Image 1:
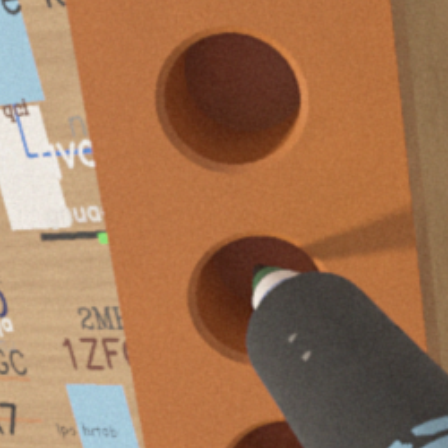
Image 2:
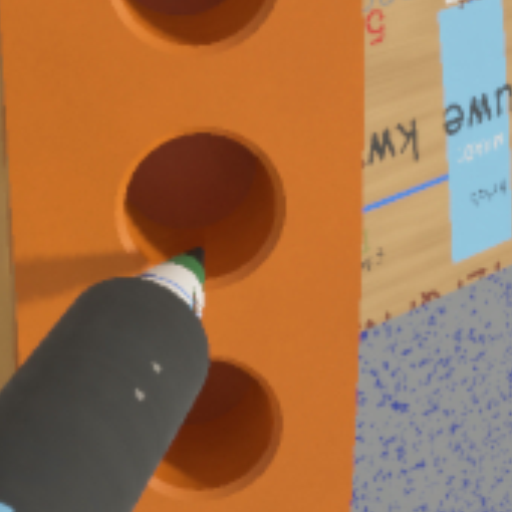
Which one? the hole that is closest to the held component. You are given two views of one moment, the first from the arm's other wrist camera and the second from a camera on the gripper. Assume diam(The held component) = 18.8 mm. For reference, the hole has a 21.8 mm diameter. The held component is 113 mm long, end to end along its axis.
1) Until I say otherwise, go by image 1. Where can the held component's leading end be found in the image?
[258, 269]
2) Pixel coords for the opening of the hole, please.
[260, 299]
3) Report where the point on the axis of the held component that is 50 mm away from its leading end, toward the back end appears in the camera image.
[343, 373]
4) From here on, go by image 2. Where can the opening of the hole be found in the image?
[201, 210]
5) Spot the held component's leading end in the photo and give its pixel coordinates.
[198, 252]
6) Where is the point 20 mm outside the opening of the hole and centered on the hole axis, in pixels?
[214, 257]
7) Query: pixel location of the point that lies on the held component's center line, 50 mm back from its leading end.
[96, 405]
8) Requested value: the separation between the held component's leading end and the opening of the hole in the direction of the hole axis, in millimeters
1 mm
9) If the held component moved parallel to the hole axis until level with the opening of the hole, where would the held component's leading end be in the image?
[197, 249]
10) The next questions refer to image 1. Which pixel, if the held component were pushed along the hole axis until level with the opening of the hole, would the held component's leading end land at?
[259, 266]
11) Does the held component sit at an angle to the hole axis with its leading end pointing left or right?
Left
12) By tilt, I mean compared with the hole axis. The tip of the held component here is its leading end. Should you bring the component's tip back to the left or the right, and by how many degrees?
The right, 16°
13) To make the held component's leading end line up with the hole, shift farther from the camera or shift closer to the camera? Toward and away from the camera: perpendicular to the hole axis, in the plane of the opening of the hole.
Farther
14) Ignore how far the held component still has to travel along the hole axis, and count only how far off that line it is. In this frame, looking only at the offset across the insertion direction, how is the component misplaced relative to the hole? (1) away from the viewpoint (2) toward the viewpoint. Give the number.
2
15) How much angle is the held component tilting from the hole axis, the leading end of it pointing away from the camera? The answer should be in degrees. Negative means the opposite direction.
7
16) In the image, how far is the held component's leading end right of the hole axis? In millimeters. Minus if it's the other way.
-2
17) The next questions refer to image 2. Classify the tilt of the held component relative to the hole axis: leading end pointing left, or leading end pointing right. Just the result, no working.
Right
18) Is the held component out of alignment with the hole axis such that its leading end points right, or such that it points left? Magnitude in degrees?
Right, 18°
